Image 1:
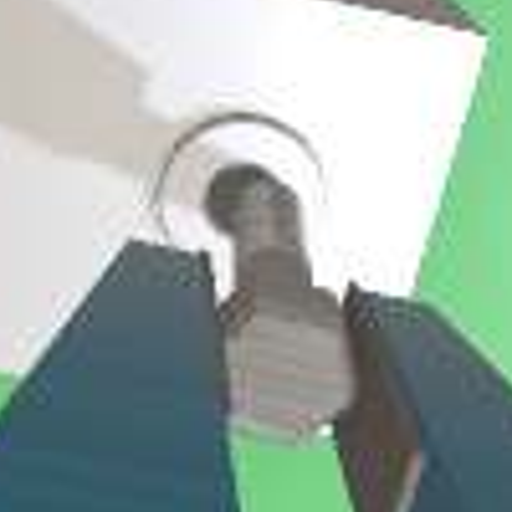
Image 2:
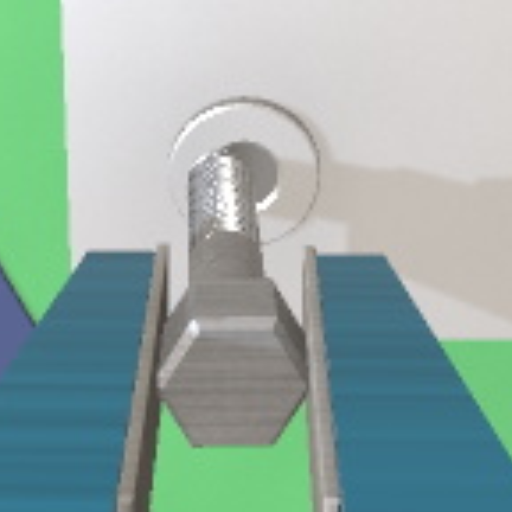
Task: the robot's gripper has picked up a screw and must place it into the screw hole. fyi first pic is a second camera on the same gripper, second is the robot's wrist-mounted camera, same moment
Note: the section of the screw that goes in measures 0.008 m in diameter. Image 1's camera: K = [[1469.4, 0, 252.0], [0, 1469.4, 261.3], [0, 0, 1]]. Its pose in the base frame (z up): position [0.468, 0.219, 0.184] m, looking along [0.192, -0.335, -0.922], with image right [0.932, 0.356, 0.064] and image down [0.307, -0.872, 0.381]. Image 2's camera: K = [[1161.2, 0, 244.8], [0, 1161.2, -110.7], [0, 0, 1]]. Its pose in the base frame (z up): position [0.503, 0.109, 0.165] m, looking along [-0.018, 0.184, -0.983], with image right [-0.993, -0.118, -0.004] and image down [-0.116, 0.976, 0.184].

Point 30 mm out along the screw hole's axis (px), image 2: [242, 309]
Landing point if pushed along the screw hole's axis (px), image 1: [267, 209]

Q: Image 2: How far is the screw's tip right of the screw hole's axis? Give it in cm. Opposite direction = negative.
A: -0.30

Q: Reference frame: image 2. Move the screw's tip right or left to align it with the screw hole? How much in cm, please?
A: Right, 0.30 cm

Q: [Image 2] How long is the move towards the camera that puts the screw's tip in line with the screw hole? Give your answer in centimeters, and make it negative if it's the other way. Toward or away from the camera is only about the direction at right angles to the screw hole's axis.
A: -0.01

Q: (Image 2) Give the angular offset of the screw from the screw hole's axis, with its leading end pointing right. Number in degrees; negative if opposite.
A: -3

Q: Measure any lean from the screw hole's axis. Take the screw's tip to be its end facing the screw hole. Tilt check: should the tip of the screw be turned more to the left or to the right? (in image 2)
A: right
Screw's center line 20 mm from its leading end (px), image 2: [225, 262]
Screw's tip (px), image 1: [268, 213]
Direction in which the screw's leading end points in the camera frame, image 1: [-0.01, -0.37, 0.93]
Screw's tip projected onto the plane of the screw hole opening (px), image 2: [219, 175]
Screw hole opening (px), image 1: [242, 201]
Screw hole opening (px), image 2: [244, 177]
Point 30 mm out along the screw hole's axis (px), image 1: [261, 313]

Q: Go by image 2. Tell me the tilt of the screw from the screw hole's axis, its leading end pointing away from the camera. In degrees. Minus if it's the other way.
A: 0

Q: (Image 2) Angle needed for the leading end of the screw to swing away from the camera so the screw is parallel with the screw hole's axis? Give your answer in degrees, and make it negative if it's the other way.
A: 0
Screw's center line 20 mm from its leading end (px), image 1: [272, 281]
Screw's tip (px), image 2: [219, 179]
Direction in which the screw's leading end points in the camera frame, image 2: [-0.05, -0.19, 0.98]

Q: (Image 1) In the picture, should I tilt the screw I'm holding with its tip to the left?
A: Yes

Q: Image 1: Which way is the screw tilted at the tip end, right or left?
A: Right
